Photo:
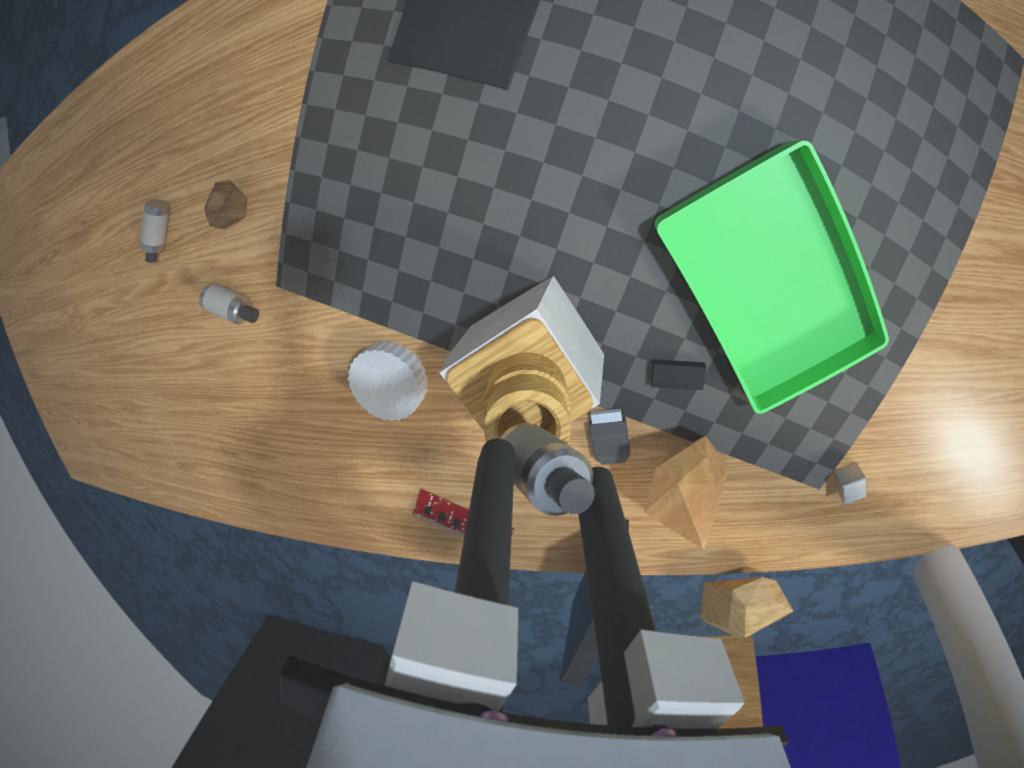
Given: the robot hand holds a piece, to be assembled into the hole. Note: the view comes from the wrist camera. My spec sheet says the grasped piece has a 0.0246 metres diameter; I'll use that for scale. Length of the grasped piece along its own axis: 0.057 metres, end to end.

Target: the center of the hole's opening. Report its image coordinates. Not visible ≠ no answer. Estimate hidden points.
(527, 430)
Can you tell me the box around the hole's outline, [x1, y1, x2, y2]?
[497, 403, 556, 456]
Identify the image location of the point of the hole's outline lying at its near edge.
(527, 403)
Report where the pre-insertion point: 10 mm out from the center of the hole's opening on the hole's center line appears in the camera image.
(527, 441)
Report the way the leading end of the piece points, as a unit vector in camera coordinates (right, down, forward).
[-0.28, -0.12, 0.95]
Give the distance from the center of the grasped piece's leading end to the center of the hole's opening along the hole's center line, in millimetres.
10 mm
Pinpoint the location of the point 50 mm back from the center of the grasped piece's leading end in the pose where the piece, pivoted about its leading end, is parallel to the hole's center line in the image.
(521, 521)
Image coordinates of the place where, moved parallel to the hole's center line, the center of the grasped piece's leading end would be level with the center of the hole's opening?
(523, 439)
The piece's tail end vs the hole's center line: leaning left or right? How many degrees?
Right, 17.7°
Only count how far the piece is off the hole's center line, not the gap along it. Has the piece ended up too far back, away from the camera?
Yes
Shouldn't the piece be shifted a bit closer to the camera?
Yes
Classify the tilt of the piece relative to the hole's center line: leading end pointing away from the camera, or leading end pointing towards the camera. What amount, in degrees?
Away, 13.1°
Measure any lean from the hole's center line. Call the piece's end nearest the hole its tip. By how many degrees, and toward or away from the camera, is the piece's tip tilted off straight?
13.1 degrees, away from the camera.
